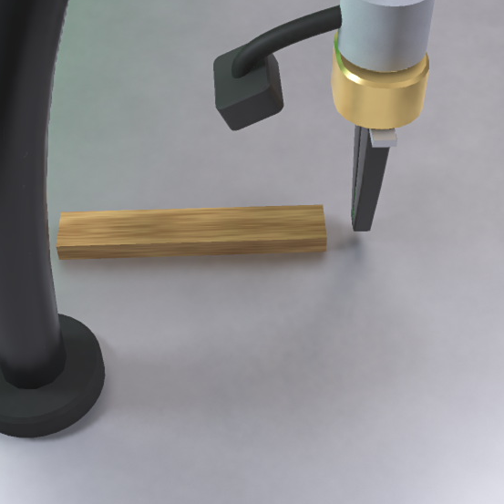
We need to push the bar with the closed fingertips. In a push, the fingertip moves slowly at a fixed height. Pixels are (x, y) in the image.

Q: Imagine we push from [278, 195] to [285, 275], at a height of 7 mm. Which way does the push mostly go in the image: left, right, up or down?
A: down

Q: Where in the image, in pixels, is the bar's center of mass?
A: [193, 231]

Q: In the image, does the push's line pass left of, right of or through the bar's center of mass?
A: Right of it

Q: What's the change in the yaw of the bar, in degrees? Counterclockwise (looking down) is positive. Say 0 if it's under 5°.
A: -34
